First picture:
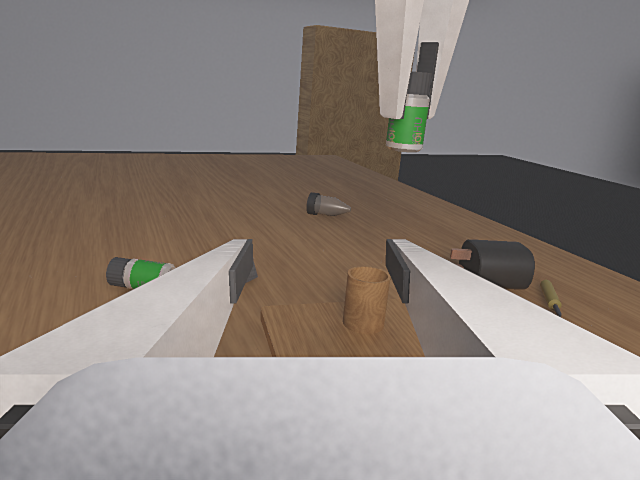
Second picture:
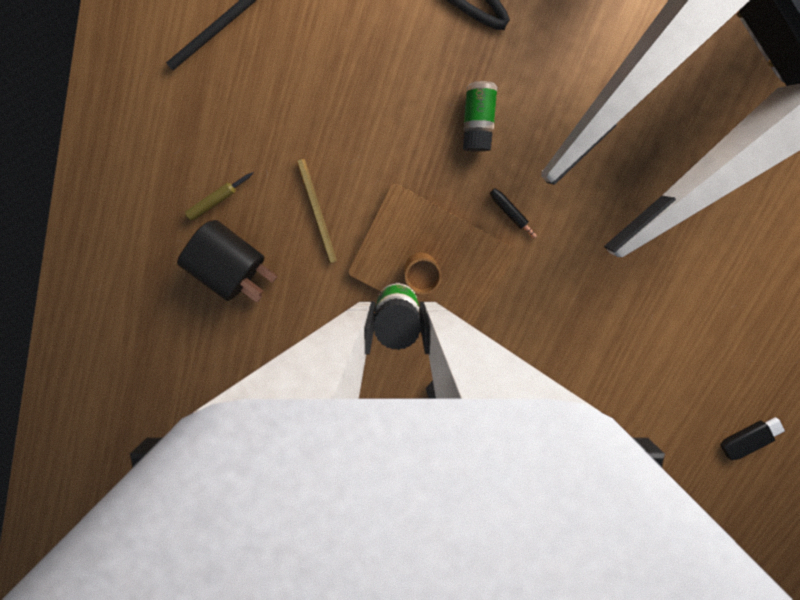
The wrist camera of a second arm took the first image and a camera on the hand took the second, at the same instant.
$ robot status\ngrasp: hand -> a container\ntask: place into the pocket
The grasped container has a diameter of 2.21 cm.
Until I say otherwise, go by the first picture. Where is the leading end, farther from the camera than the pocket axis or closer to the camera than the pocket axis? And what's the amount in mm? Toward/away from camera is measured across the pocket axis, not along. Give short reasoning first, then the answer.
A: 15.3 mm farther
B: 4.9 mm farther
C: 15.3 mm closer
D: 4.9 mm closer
Leading end at (403, 149), pocket at (369, 274)
Gap along the axis ≈ 77.1 mm
Pushed straight in, it lands at (388, 267)
Its miss has a component of 8.9 px farther from the camera
Scale that way ≈ 0.58 px/mm
Offset = 8.9 / 0.58 = 15.3 mm
Final answer: A
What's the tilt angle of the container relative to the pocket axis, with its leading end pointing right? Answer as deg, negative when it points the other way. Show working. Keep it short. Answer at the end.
Leading end at (403, 149)
30 mm back along its center line: (410, 98)
If it were straight, that would be at (410, 98)
The difference has a component of 0.0 px right
At about 1.73 px/mm, that's 0.0 / 1.73 = 0.0 mm
Its tail end leans asin(0.0 / 30) = 0° that way
Final answer: 0
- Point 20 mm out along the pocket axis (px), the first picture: (372, 244)
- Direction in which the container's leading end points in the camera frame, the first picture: [-0.08, 0.94, 0.32]
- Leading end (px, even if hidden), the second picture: (397, 302)
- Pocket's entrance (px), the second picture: (423, 276)
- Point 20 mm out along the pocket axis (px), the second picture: (425, 281)
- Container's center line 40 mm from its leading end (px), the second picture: (397, 324)
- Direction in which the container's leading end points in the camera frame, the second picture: [0.00, -0.24, 0.97]
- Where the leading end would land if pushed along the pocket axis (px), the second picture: (397, 276)
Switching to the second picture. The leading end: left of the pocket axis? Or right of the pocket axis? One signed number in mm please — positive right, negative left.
-19.2
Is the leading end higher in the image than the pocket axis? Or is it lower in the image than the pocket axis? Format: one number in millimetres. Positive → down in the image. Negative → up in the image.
0.3
